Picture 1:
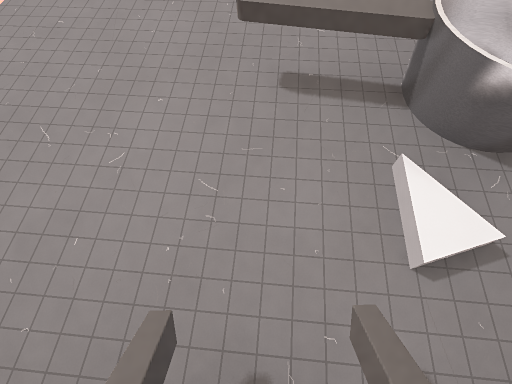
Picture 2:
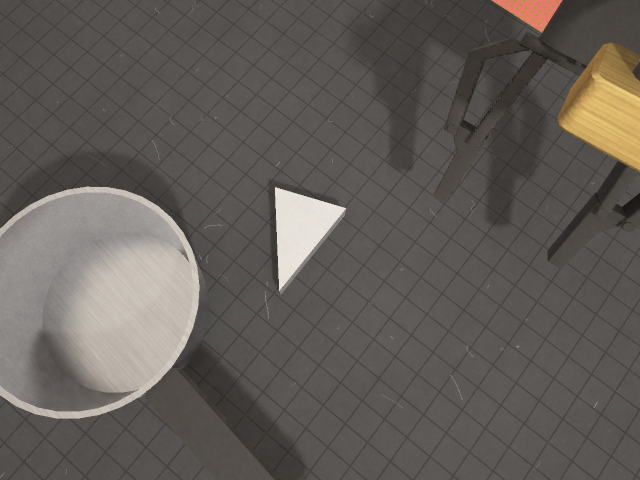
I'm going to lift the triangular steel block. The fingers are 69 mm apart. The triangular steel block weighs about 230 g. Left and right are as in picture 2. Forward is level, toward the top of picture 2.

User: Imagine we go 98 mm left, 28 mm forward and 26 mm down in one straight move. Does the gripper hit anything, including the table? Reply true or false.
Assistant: false
